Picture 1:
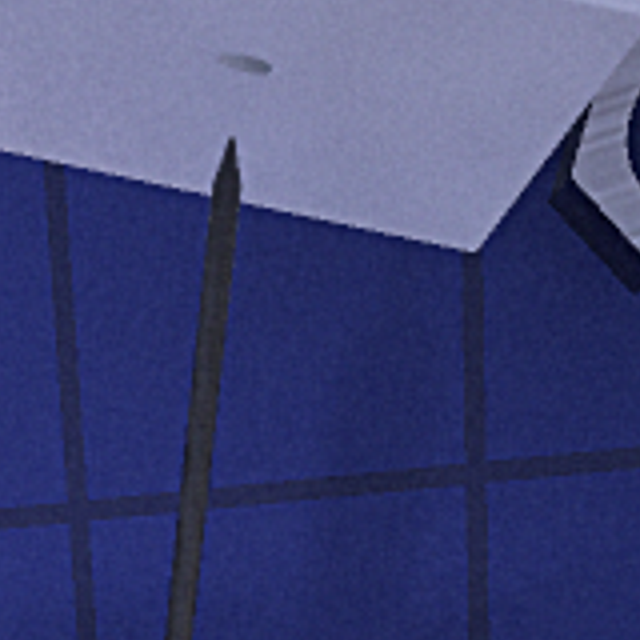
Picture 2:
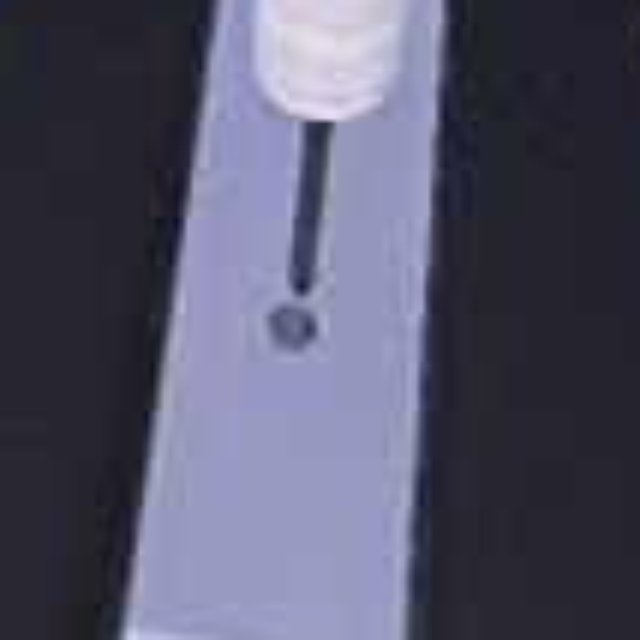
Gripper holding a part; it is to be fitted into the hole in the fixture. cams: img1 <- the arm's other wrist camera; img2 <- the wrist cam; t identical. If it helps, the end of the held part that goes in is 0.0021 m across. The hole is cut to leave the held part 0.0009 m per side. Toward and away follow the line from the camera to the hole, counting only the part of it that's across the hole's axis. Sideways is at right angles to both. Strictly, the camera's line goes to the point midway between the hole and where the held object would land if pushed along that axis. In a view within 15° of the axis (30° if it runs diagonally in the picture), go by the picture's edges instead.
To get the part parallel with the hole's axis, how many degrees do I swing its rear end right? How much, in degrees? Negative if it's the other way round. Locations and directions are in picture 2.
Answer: 7
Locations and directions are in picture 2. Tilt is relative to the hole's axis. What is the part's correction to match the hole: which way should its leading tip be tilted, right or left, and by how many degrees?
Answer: Left, 7 degrees
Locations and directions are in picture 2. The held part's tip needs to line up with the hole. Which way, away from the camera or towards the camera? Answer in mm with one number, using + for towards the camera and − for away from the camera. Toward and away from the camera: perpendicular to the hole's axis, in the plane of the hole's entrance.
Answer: 0
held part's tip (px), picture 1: [232, 136]
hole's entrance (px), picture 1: [245, 63]
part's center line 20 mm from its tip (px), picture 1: [200, 433]
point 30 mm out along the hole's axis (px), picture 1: [147, 502]
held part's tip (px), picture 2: [299, 297]
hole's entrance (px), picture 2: [292, 326]
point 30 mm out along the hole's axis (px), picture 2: [362, 160]
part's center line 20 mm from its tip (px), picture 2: [312, 181]
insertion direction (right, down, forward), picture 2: [-0.14, 0.60, 0.79]
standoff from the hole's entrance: 5 mm
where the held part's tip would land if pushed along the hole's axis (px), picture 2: [290, 321]
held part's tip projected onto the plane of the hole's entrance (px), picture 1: [248, 66]
